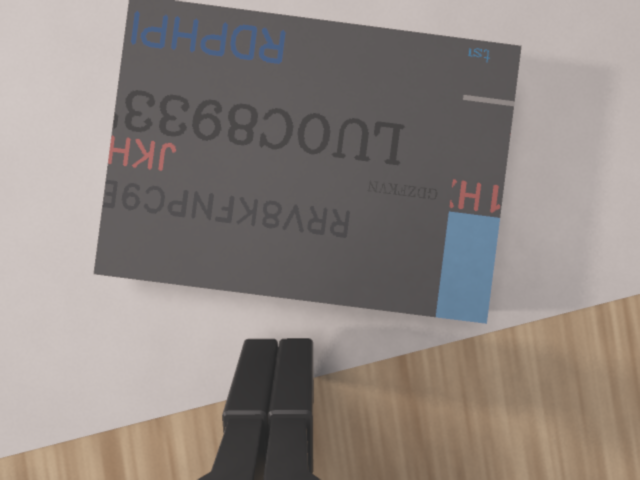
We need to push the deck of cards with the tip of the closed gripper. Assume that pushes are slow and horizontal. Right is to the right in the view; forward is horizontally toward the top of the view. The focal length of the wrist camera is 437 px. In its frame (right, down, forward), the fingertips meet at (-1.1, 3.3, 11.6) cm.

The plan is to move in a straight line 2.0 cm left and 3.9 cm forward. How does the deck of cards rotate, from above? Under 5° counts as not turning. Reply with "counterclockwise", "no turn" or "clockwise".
clockwise

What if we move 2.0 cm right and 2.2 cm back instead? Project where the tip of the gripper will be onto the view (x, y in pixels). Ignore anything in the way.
(355, 449)
